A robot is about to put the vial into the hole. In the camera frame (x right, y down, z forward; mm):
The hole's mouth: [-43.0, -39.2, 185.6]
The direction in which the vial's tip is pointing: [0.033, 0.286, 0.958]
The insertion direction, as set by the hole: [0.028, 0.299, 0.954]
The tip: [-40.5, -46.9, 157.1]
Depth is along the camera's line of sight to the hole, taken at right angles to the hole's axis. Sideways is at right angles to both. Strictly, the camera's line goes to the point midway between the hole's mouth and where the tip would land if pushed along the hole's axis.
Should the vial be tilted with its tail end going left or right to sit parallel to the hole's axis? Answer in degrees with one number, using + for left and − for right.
-0.6
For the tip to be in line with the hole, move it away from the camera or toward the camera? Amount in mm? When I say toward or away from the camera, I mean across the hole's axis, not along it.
Away, 2 mm
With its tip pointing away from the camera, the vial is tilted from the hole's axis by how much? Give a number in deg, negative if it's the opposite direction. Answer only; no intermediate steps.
0.6
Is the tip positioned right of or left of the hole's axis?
Right
